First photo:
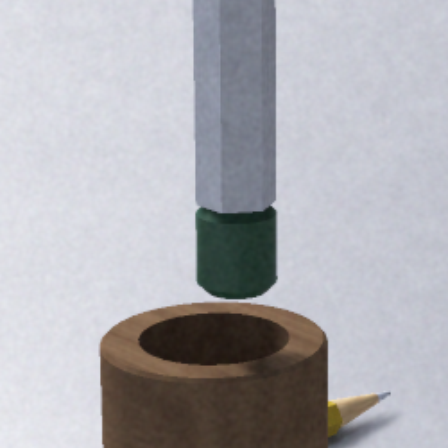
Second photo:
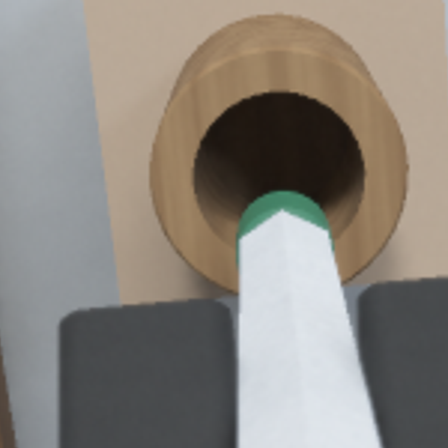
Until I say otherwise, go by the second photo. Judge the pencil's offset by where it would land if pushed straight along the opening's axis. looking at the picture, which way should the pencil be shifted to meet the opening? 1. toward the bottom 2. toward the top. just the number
2
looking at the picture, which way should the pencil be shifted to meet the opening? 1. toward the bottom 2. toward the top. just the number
2
